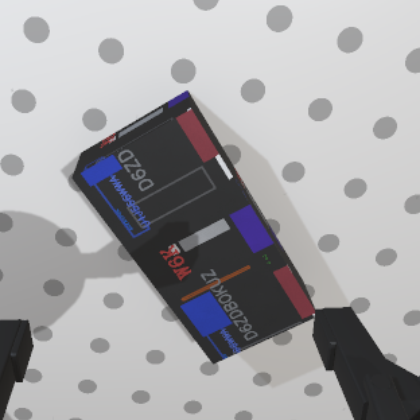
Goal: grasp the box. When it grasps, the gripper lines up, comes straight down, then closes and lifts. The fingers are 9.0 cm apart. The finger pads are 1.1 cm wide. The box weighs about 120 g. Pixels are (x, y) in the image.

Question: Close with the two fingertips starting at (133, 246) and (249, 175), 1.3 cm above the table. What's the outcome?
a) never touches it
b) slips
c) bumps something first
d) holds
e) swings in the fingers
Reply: d
